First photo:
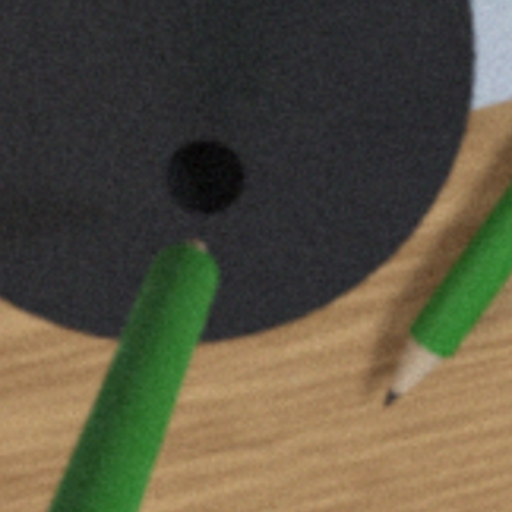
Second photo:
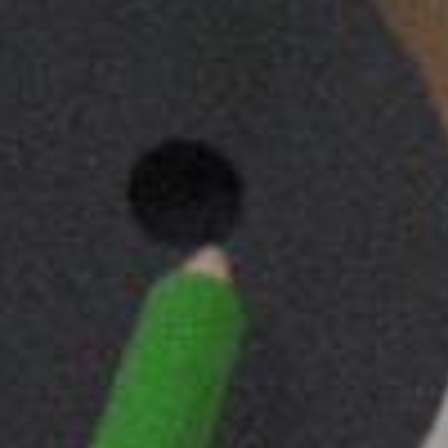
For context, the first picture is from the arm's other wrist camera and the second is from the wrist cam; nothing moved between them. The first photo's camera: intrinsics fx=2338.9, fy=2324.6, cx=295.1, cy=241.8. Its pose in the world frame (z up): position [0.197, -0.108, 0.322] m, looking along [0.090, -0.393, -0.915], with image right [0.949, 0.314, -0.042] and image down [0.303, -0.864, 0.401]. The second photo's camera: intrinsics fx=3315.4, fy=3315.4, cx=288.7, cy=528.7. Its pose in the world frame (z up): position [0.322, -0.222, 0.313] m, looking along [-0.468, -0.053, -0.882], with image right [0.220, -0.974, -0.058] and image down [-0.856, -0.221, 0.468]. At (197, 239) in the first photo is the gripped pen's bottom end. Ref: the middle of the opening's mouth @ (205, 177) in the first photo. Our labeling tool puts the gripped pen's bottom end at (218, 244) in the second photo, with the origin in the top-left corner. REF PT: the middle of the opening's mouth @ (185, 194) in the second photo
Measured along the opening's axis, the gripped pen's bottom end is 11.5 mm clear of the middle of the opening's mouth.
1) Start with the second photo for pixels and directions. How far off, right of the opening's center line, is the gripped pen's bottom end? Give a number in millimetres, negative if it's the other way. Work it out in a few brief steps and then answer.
Leading end at (218, 244), opening at (185, 194)
Gap along the axis ≈ 11.5 mm
Pushed straight in, it lands at (228, 192)
Its miss has a component of 41.3 px right
Scale that way ≈ 11.56 px/mm
Offset = 41.3 / 11.56 = 3.6 mm
=> 3.6
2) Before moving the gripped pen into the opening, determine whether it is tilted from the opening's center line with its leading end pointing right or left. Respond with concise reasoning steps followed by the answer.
Leading end at (218, 244)
30 mm back along its center line: (159, 417)
If it were straight, that would be at (187, 400)
The difference has a component of 24.1 px left
At about 13.24 px/mm, that's 24.1 / 13.24 = 1.8 mm
Its back end leans asin(1.8 / 30) = 3° that way, so its leading end points right
=> right
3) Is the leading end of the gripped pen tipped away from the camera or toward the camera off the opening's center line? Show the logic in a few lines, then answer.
If it were straight, the gripped pen would be seen about 23° from end-on
It's seen about 27° from end-on
Its back end leans 27 - 23 = 4° away from the camera, so its leading end points toward the camera
=> toward
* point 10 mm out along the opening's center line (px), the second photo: (175, 239)
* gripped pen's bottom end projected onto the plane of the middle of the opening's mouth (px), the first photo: (205, 204)
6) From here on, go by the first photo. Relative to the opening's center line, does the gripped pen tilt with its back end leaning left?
yes
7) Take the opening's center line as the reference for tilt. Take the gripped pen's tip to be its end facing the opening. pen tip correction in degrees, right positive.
-3
